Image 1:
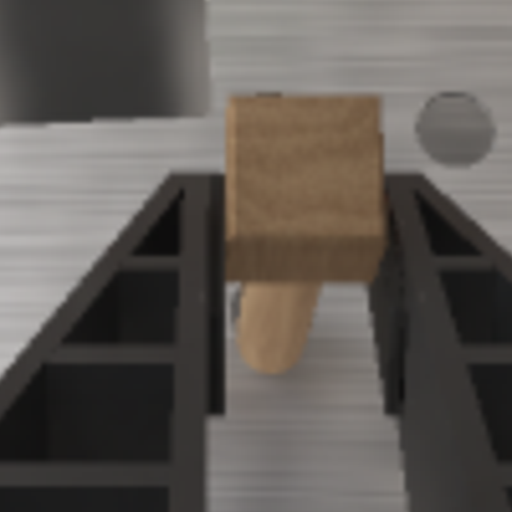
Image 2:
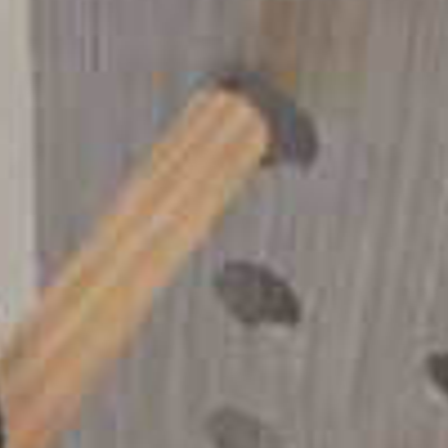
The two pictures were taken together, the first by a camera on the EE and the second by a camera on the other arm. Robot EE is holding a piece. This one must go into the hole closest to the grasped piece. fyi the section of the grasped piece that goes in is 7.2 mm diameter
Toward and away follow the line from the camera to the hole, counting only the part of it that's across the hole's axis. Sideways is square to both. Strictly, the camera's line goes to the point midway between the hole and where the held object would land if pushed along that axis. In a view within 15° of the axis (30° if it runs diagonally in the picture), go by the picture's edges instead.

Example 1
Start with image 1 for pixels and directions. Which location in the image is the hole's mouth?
(272, 312)
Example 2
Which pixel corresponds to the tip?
(271, 339)
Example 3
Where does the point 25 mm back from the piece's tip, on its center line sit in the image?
(284, 274)
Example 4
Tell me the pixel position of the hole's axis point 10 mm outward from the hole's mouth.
(275, 289)
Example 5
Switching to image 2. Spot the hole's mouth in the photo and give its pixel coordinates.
(271, 131)
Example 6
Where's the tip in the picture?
(229, 125)
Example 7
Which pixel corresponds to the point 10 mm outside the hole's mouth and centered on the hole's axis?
(211, 205)
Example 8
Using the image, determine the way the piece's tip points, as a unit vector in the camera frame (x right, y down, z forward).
[0.47, -0.67, 0.57]
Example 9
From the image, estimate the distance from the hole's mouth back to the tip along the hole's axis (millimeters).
1.4
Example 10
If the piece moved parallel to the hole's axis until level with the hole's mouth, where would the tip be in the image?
(237, 115)
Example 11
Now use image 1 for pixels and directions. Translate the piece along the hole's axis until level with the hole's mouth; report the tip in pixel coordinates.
(270, 342)
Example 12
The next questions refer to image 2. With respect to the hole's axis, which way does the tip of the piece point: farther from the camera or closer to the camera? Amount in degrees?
0°
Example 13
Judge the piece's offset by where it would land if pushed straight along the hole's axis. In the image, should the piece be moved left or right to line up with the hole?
Right
